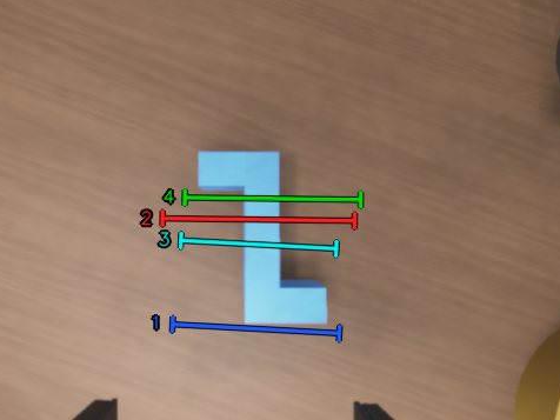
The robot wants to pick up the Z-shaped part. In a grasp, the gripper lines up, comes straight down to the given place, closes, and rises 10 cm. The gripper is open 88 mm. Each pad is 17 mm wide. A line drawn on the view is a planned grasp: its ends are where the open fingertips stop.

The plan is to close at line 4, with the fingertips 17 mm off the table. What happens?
It's held firmly, and lifts cleanly.
